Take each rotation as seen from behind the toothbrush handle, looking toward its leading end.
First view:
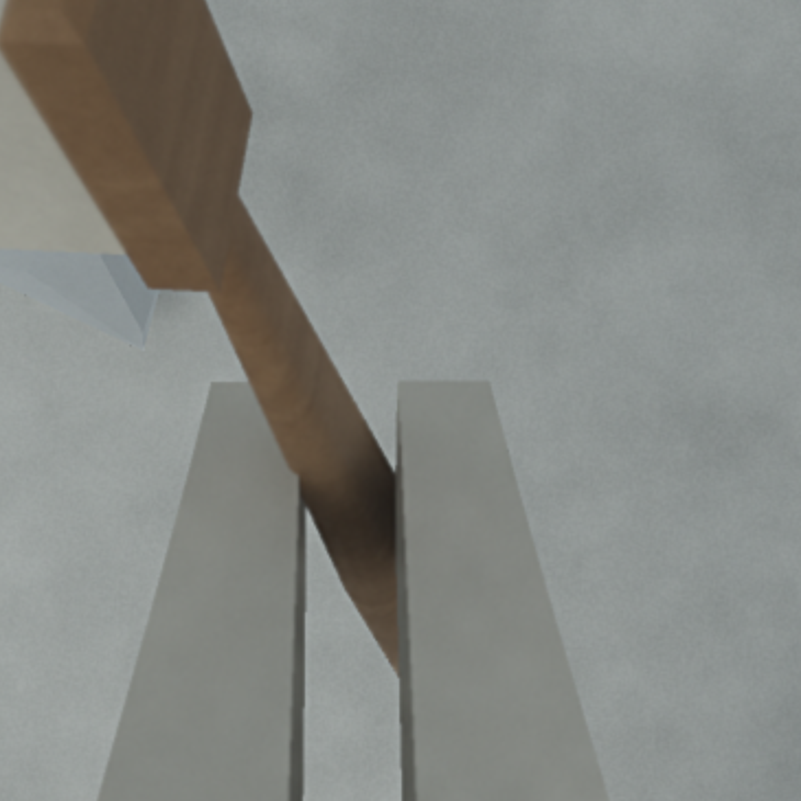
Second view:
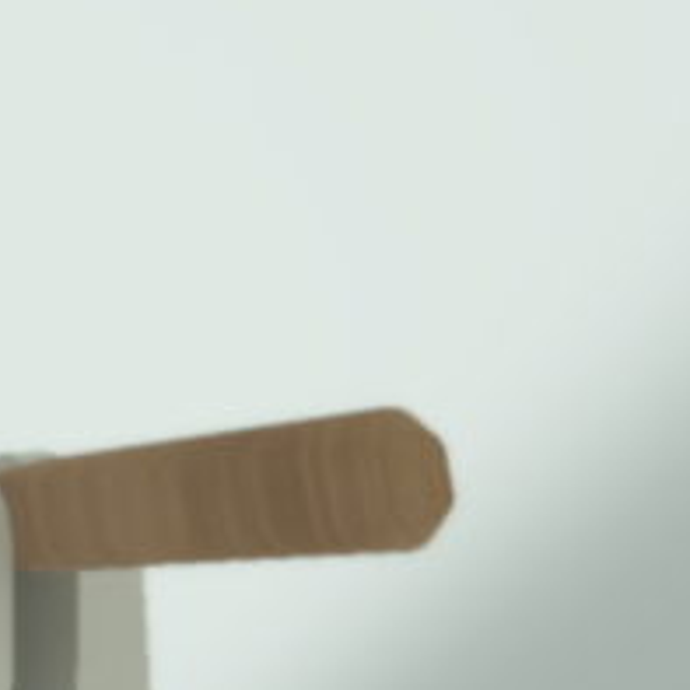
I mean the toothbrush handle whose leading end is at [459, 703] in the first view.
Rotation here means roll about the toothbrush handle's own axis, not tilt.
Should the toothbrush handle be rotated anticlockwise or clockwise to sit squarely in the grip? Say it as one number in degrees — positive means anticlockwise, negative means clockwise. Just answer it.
8
